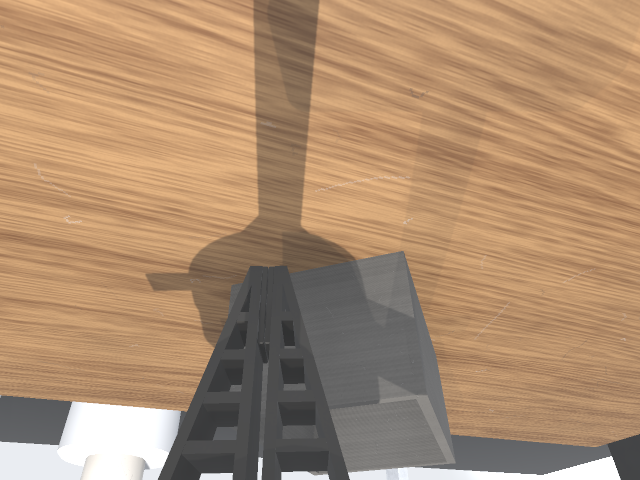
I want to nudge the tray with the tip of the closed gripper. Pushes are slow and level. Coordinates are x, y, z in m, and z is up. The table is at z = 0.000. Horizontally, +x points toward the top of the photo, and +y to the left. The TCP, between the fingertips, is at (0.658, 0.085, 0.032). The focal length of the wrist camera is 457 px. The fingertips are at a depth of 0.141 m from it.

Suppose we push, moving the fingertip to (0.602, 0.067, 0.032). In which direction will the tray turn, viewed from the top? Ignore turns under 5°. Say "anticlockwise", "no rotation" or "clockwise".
no rotation

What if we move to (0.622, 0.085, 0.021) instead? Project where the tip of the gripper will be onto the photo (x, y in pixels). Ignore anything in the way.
(279, 306)

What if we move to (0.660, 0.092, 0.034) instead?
(245, 281)
